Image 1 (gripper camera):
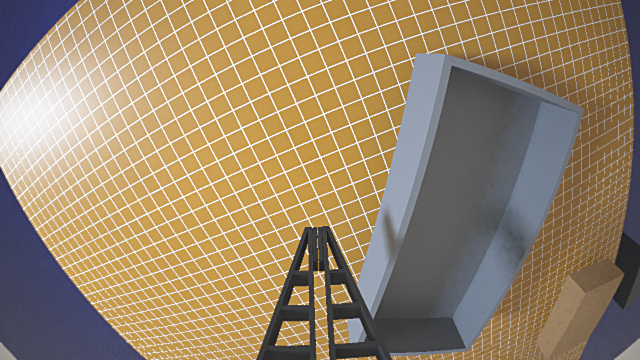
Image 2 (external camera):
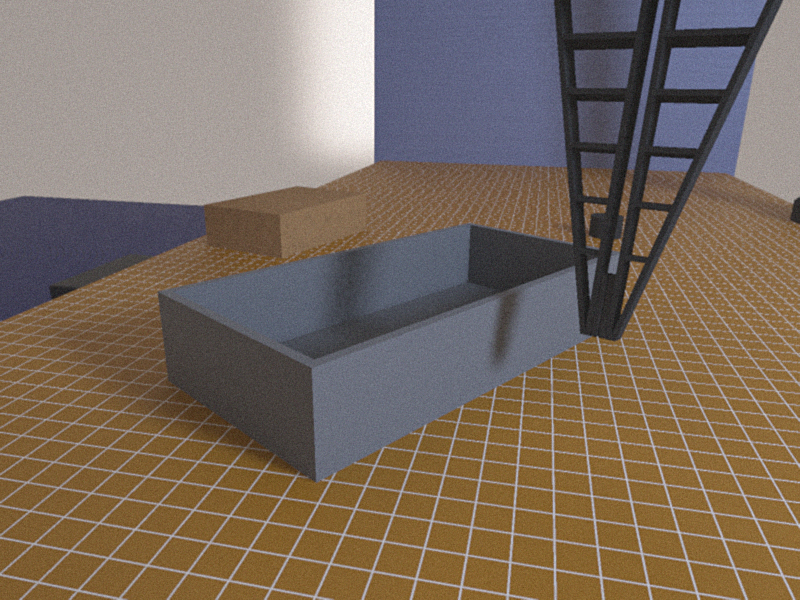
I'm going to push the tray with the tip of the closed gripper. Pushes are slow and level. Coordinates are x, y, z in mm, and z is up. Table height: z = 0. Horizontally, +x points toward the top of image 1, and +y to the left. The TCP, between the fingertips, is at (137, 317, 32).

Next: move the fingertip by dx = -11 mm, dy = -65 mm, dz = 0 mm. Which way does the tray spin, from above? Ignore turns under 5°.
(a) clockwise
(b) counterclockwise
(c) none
c
